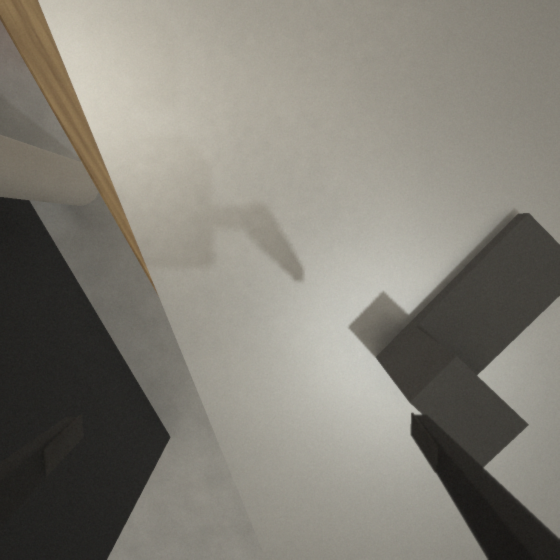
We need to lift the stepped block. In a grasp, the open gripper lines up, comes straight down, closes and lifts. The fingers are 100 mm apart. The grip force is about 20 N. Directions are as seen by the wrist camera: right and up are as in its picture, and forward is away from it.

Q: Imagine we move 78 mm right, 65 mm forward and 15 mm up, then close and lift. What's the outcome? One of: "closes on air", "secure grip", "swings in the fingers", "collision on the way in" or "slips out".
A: slips out
